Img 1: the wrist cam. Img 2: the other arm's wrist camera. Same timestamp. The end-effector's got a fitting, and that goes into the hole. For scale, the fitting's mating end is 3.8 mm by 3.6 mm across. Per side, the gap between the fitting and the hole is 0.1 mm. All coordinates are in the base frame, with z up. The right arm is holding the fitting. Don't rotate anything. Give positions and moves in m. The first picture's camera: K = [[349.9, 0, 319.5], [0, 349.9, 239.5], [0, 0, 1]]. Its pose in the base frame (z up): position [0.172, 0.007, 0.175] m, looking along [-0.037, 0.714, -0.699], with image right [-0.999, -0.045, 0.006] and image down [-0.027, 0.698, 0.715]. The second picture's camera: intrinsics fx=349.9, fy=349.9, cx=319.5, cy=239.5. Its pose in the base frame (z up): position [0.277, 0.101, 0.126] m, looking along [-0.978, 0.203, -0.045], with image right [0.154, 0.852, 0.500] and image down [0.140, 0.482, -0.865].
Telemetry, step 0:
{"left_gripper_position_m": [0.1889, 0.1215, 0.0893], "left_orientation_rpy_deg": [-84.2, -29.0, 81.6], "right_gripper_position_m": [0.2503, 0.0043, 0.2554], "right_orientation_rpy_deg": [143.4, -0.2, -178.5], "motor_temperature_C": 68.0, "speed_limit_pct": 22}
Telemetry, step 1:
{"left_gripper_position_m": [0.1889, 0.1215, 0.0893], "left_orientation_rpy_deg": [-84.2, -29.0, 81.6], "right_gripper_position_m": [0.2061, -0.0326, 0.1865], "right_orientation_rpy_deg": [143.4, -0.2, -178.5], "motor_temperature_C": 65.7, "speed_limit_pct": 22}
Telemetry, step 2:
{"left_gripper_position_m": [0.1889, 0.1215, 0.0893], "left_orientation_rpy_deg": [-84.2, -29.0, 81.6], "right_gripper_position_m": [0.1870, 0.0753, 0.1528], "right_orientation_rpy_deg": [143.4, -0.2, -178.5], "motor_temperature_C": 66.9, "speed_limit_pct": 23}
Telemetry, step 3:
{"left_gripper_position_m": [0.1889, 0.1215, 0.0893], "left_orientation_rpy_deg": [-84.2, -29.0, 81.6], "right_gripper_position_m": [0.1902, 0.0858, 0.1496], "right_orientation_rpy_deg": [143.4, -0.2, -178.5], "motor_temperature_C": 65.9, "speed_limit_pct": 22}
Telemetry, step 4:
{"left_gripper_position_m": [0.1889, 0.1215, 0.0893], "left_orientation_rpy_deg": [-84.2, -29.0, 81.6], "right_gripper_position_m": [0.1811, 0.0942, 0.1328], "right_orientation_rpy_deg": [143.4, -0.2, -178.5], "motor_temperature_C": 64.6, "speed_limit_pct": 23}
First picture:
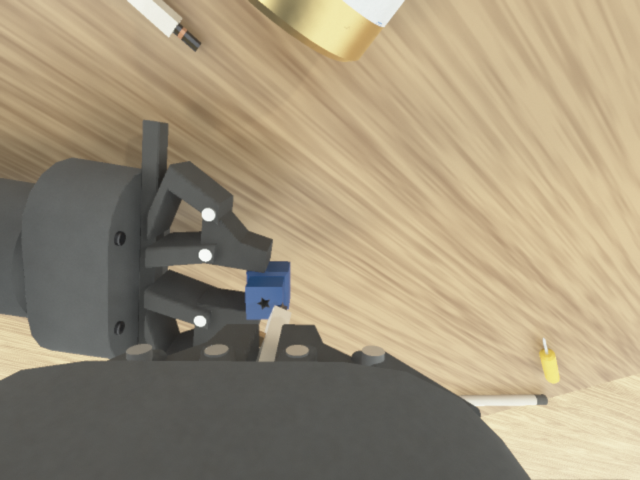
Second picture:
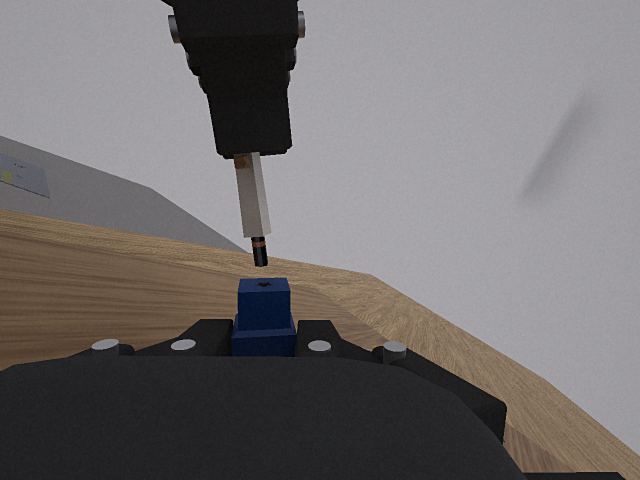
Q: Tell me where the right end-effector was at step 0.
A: [0.2503, 0.0043, 0.2554]
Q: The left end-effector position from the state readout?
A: [0.1889, 0.1215, 0.0893]
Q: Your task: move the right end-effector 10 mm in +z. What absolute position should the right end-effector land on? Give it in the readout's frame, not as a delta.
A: [0.1811, 0.0942, 0.1428]
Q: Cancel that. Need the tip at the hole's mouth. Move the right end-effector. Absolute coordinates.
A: [0.1878, 0.0963, 0.1299]
